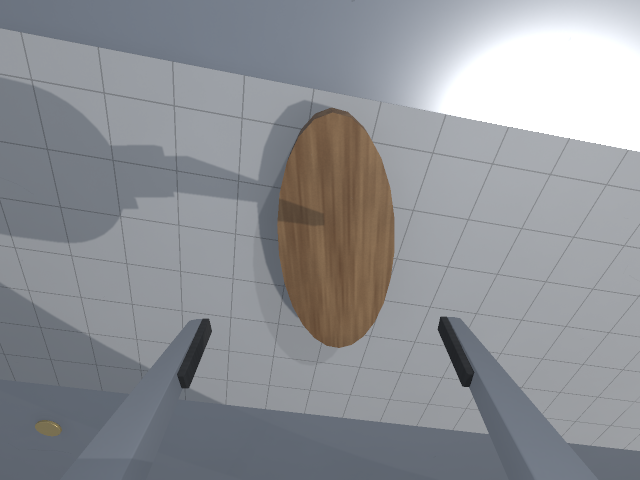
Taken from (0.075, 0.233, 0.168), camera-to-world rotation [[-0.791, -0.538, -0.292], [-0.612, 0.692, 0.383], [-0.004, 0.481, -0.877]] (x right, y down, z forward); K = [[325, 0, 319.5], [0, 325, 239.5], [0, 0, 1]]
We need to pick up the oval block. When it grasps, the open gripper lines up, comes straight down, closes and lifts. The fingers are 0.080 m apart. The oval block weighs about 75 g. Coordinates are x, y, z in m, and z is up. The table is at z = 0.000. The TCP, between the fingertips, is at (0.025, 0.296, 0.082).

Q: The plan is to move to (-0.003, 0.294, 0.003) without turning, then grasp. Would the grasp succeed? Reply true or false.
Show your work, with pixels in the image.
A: Open fingertips: (294, 249) and (430, 247)
Their height above the table: 0.003 m
Way in: a finger hits the oval block at (291, 258).
Answer: false

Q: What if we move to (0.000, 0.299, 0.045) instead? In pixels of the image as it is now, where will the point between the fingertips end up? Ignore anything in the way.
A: (360, 296)

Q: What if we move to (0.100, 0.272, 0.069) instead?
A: (170, 120)

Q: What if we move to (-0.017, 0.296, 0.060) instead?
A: (396, 331)

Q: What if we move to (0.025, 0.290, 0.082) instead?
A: (336, 312)

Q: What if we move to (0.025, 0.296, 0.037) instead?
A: (323, 255)

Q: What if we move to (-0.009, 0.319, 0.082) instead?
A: (355, 394)
